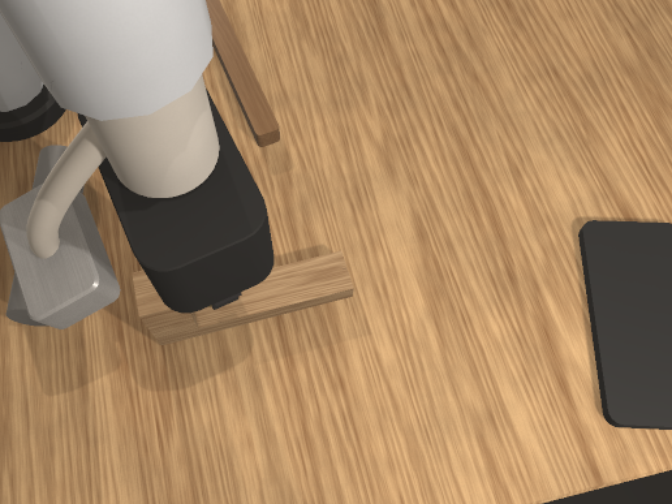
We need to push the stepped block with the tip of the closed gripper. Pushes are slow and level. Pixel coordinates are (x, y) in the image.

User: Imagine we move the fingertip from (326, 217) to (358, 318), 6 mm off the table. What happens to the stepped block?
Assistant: It slides, and turns clockwise by about 30° (seen from above).
